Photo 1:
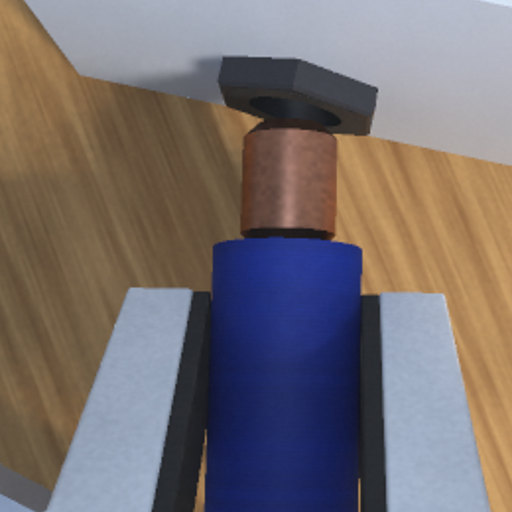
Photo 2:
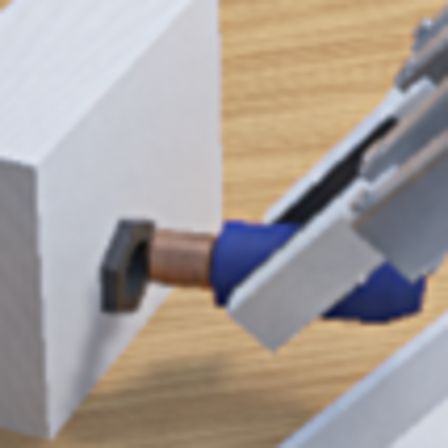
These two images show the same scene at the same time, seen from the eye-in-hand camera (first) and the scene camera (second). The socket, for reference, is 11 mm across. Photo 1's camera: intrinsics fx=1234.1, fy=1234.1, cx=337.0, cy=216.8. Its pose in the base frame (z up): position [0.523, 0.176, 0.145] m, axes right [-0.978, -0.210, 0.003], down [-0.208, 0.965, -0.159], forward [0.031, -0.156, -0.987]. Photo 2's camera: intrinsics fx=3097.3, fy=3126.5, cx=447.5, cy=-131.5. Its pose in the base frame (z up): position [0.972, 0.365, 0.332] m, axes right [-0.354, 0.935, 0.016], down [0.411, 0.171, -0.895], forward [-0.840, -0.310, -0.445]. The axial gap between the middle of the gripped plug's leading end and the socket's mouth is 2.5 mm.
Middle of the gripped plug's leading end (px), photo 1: (290, 126)
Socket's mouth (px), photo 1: (295, 111)
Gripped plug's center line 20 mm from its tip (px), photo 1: (286, 302)
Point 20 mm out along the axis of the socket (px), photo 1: (257, 279)
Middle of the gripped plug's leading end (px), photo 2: (149, 255)
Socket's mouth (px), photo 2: (137, 268)
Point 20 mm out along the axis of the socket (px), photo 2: (234, 291)
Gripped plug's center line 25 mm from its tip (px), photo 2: (279, 269)
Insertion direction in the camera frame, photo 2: [-0.94, -0.17, 0.31]
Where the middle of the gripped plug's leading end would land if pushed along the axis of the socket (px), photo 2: (137, 253)
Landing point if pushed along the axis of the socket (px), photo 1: (295, 104)
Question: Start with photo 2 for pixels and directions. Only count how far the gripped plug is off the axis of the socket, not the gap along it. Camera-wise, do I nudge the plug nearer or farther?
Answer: farther
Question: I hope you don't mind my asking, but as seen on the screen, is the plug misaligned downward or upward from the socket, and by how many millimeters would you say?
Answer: Upward, 2.7 mm
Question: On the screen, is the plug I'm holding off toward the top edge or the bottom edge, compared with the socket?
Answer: top
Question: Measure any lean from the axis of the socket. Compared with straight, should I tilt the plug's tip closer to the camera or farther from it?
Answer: Farther from the camera.
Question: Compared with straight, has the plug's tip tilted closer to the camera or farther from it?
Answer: Closer to the camera.
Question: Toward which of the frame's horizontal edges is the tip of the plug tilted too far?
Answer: Toward the bottom edge
